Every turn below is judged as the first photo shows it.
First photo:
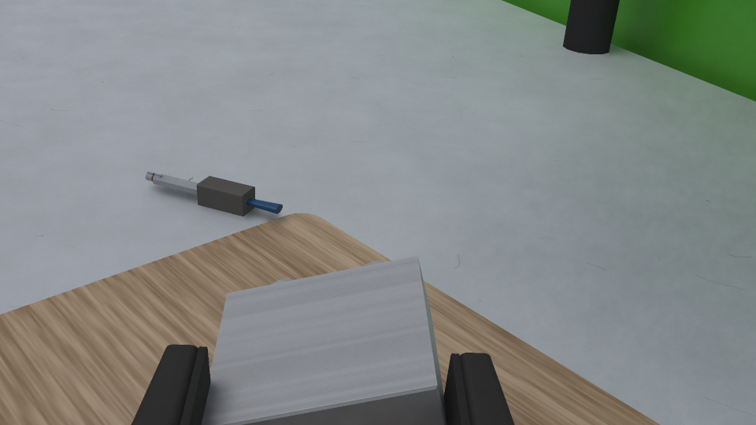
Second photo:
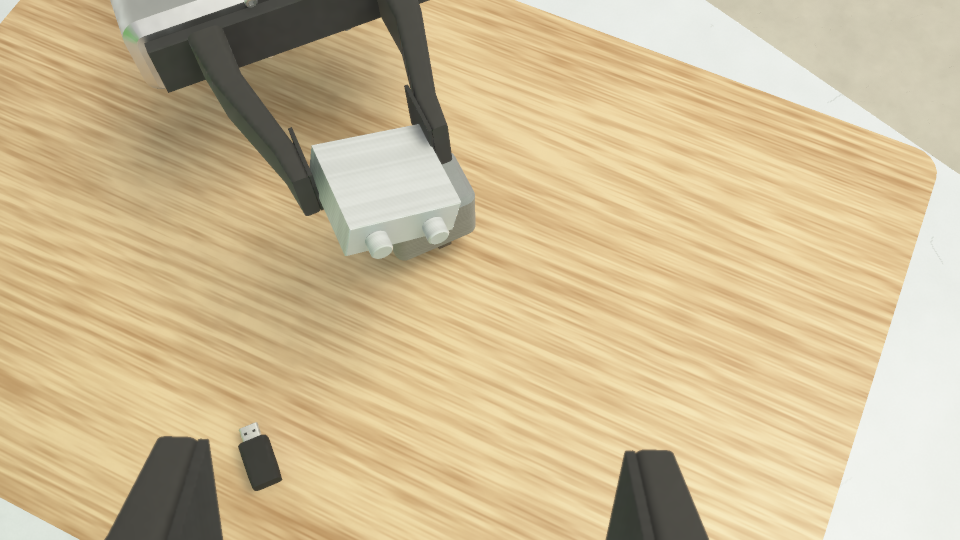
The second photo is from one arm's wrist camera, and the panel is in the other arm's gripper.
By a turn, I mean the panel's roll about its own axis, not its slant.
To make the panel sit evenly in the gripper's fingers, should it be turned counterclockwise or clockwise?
clockwise
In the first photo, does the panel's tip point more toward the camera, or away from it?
away
